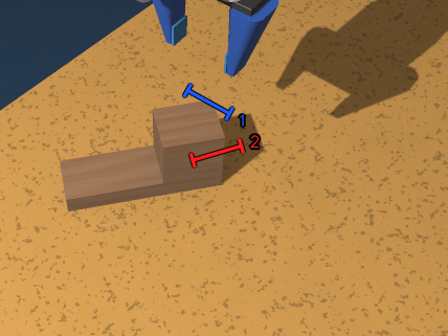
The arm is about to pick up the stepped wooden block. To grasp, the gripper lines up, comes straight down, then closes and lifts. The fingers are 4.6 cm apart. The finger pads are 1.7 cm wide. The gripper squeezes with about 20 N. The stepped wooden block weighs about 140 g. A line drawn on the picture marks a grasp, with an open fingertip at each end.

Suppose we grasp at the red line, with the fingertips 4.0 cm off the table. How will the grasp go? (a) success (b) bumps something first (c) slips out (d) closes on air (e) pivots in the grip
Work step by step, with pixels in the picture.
Open fingertips: (192, 160) and (241, 146)
Way in: a finger hits the stepped wooden block at (194, 142).
Answer: b
